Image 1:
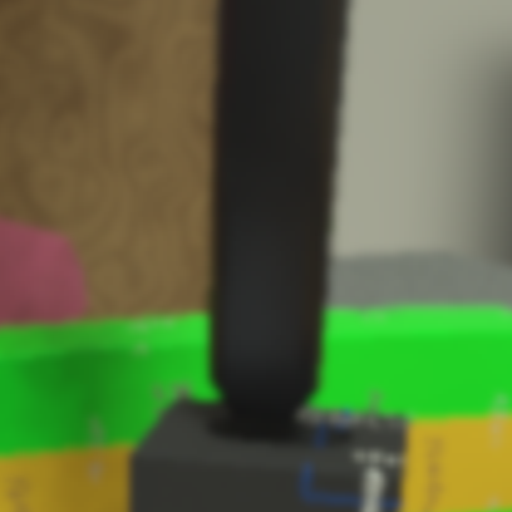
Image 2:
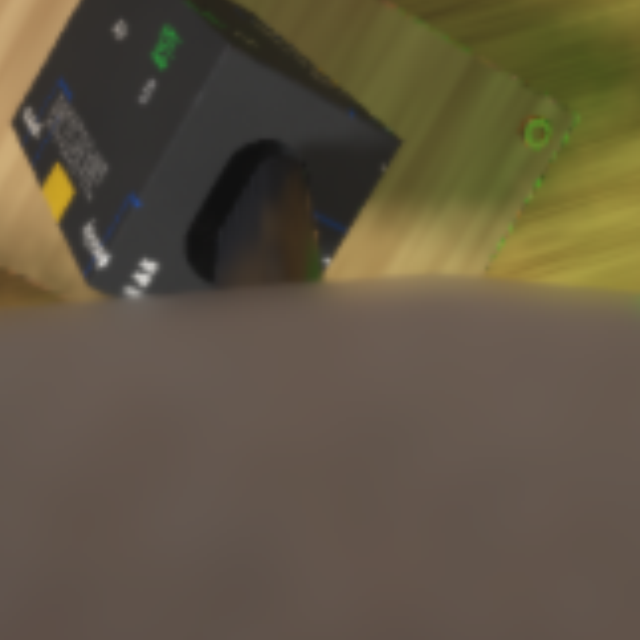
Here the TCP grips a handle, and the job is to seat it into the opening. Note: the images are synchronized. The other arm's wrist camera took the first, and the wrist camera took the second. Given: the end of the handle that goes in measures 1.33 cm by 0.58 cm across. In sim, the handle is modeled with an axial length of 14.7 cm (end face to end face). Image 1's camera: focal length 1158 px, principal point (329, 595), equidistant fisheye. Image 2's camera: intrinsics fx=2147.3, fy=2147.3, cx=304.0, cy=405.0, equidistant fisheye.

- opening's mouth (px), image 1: (278, 431)
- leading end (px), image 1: (262, 412)
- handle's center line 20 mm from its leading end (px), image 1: (269, 253)
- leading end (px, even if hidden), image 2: (263, 204)
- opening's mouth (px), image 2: (247, 213)
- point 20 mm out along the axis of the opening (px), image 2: (290, 269)
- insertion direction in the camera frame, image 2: [-0.24, -0.36, 0.90]
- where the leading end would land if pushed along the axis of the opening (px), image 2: (258, 199)
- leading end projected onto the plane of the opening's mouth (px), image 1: (262, 428)
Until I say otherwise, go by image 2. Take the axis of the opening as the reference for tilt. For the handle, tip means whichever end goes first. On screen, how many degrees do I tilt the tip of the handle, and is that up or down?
6°, up
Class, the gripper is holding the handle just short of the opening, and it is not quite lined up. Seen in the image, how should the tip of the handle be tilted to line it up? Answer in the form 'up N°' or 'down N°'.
up 6°
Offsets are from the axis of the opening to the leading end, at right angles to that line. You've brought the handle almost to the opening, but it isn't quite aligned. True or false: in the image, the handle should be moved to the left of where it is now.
True
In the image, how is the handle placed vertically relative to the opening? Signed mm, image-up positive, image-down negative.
+1.5 mm
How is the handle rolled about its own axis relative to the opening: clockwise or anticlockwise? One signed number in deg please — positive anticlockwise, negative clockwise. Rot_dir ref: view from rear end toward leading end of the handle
0
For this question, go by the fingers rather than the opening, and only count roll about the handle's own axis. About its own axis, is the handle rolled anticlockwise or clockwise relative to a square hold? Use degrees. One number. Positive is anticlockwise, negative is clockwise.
-30
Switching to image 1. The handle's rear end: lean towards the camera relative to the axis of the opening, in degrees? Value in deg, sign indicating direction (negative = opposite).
14
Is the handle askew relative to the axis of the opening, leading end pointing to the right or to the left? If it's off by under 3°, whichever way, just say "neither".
neither
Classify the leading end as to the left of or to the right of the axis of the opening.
left
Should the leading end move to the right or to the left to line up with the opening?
right
